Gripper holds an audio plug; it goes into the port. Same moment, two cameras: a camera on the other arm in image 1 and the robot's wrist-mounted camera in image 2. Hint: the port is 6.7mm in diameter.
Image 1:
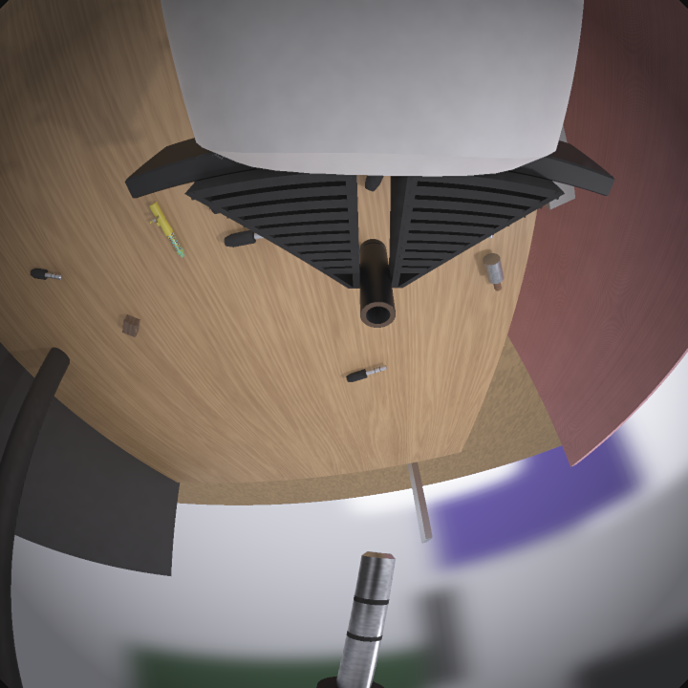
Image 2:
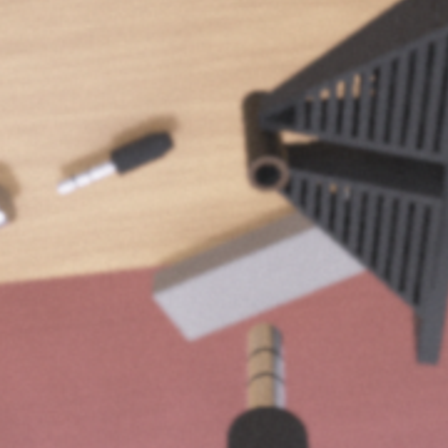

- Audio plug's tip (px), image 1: [379, 552]
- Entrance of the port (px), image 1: [378, 315]
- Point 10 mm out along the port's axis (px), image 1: [379, 342]
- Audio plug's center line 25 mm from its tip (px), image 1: [357, 669]
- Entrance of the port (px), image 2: [267, 175]
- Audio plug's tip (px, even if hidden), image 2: [265, 335]
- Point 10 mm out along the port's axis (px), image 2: [270, 198]
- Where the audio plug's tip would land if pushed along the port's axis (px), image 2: [249, 170]
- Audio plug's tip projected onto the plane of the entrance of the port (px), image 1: [373, 325]
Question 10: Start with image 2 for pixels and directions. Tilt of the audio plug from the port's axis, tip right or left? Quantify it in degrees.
Right, 1.9°
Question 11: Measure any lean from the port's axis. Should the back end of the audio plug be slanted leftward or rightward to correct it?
It should be slanted rightward.
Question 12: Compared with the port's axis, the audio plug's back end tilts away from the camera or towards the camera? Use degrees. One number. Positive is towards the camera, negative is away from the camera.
8.3
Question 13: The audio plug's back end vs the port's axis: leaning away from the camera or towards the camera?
Towards
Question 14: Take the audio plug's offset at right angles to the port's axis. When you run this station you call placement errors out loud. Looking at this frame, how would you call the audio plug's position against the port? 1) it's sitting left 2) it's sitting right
1
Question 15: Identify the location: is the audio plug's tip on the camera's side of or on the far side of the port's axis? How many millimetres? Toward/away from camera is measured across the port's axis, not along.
Camera's side, 1.7 mm
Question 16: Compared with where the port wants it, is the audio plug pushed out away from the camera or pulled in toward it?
Pulled in
